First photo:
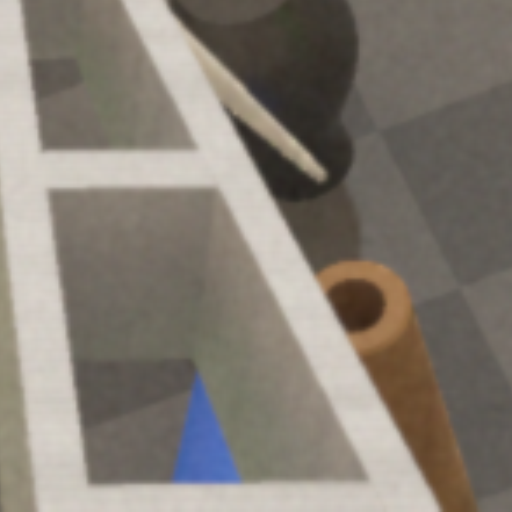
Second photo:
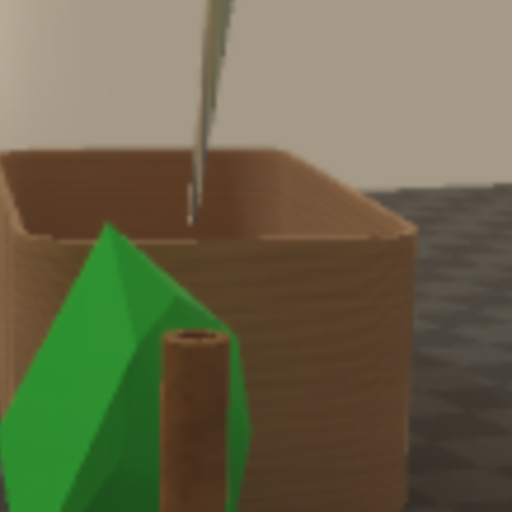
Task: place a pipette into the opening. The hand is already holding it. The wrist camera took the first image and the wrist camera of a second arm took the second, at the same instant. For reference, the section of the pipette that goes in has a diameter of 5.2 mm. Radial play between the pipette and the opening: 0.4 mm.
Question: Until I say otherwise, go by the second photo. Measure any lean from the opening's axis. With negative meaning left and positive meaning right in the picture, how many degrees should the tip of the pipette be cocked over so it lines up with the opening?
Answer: 5°
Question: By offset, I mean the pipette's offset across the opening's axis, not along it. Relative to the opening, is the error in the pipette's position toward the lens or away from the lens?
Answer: Away from the lens
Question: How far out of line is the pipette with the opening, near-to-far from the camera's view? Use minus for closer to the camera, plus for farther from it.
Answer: +1 mm
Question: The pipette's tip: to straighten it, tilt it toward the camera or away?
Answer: Toward, by 21°.
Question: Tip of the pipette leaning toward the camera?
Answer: No
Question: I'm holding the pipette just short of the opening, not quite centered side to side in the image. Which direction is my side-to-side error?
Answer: Leftward.
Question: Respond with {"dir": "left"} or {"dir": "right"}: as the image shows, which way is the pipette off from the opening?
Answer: {"dir": "left"}
